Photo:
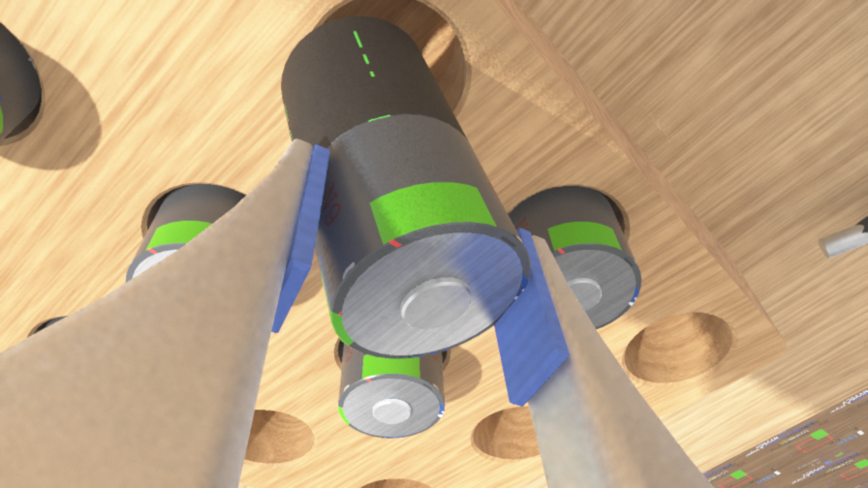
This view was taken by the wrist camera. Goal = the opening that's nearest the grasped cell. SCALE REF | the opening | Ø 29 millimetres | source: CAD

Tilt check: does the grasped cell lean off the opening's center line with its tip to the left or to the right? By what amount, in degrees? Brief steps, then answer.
Tip at (355,84)
50 mm back along its center line: (434,299)
If it were straight, that would be at (327,272)
The difference has a component of 111.0 px to the right
At about 8.37 px/mm, that's 111.0 / 8.37 = 13.3 mm
Its back end leans asin(13.3 / 50) = 15° that way, so its tip points to the left
So: Left, 15 degrees
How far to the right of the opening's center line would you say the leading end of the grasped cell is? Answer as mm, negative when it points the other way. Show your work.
Tip at (355,84), opening at (387,77)
Gap along the axis ≈ 3.6 mm
Pushed straight in, it lands at (356,76)
Its miss has a component of 31.4 px to the left
Scale that way ≈ 5.51 px/mm
Offset = 31.4 / 5.51 = 5.7 mm
So: -5.7
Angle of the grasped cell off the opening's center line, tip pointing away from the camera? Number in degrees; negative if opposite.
-6
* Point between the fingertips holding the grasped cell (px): (413,217)
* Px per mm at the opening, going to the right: 5.5
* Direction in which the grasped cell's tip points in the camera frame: [-0.28, -0.71, 0.65]
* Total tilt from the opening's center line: 16 degrees
